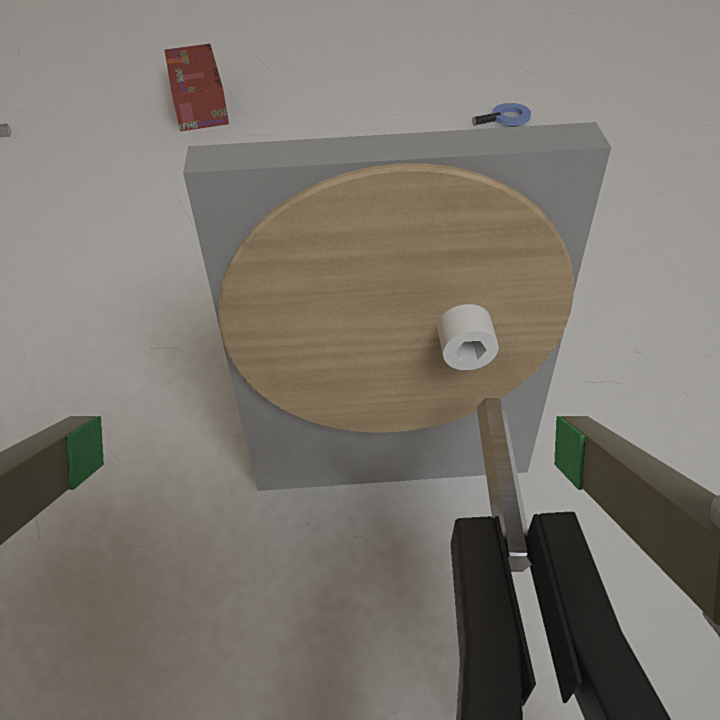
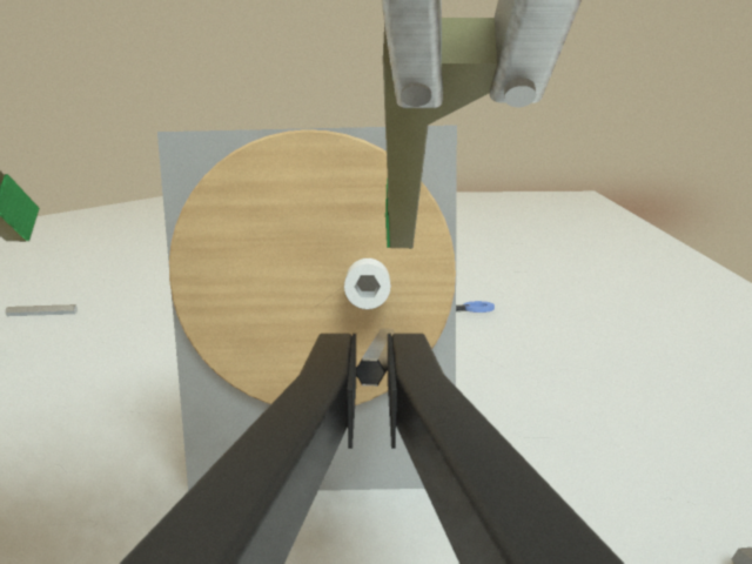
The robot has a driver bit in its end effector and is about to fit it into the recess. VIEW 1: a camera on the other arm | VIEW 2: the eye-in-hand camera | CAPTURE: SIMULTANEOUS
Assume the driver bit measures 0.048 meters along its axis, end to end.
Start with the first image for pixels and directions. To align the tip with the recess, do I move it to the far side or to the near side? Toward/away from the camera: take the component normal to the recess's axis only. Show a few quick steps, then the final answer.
The first image: tip at [490, 406], recess at [470, 351]
The second image: tip at [386, 339], recess at [367, 286]
Let g be the gap along the axis, d the offset away from the first image's camera, and s the offset to the right in the first image
s ≈ 1.5 mm
In the first image it looks 14.9 mm out along the axis: 0.73 g + 0.68 d = 14.9
In the second image it looks 15.2 mm out along the axis: 0.21 g + 0.93 d - 0.3 s = 15.2
Solving: g = 6.0 mm, d = 15.5 mm
=> near side
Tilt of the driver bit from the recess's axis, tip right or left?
right
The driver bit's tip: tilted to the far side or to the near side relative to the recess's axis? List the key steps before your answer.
If it were straight, the driver bit would be seen about 52° from end-on
It's seen about 43° from end-on
Its tail end leans 52 - 43 = 9° to the near side, so its tip points to the far side
=> far side
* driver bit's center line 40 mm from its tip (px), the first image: [511, 532]
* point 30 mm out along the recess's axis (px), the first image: [494, 449]
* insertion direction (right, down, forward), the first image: [-0.06, -0.73, 0.68]
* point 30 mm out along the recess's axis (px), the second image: [366, 311]
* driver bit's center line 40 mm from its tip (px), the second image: [373, 365]
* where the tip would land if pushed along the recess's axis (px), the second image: [386, 333]
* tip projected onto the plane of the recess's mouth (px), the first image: [486, 388]
